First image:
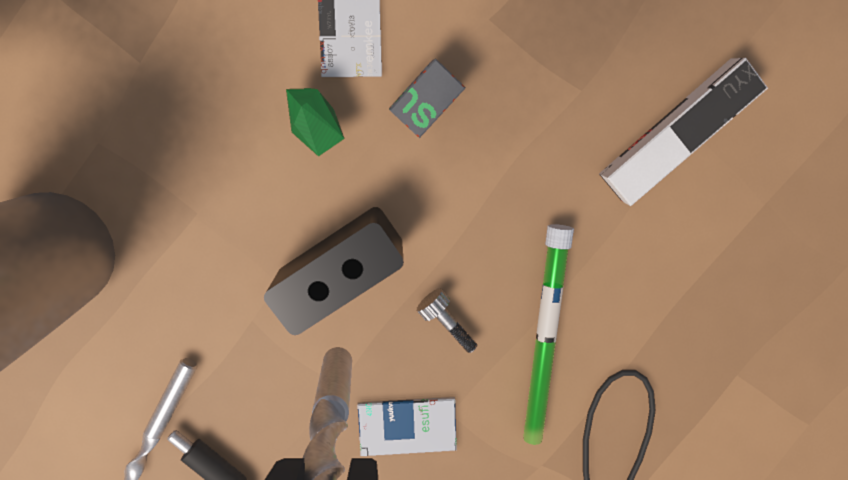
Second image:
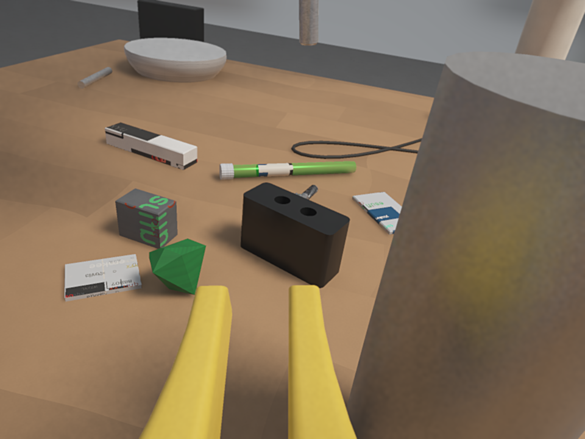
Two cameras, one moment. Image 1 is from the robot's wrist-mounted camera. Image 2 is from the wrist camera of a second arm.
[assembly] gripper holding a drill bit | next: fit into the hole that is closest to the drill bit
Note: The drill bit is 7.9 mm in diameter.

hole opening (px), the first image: (352, 269)
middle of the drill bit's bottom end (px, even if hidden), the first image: (337, 360)
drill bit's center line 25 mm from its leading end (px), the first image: (333, 391)
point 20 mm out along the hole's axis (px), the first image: (349, 284)
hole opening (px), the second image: (282, 200)
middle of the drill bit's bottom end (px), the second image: (308, 43)
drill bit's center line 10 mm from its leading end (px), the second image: (308, 17)
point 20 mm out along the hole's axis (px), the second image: (286, 164)
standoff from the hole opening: 75 mm
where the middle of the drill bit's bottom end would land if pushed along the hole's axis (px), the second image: (289, 199)
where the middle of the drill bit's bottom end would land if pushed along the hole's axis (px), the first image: (353, 279)
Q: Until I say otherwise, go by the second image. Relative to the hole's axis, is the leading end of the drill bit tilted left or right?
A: right
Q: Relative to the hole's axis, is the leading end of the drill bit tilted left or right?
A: right
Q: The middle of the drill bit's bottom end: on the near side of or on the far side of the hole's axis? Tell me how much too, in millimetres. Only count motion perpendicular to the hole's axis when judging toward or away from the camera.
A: 2 mm to the far side
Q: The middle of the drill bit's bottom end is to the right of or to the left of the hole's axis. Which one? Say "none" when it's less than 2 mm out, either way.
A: right
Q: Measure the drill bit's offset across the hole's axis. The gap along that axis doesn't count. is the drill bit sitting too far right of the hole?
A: yes
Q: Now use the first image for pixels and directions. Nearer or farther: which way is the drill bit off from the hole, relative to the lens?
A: Farther
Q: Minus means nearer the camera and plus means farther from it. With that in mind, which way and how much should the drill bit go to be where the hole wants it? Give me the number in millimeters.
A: -4 mm
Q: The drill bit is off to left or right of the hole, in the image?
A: Right
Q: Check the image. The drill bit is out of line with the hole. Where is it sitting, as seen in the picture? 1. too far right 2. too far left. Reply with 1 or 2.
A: 1
